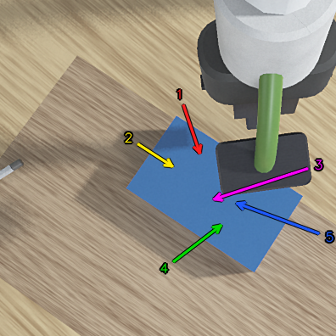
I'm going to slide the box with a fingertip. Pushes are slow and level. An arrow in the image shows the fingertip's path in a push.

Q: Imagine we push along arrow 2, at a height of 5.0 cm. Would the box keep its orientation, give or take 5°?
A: Yes.

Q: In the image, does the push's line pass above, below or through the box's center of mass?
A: Through it

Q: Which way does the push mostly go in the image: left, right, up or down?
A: right

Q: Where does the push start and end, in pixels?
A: From (138, 144) to (172, 166)
